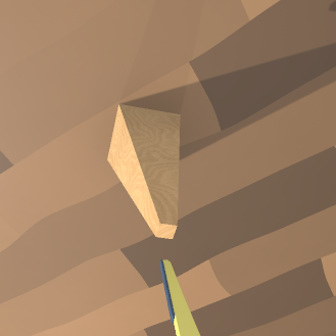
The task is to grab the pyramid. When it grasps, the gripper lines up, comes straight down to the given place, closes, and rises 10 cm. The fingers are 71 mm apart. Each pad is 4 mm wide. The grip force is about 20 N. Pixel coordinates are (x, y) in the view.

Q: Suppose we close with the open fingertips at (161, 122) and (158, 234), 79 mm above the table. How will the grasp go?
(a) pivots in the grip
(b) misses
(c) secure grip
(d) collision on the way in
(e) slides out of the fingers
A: c
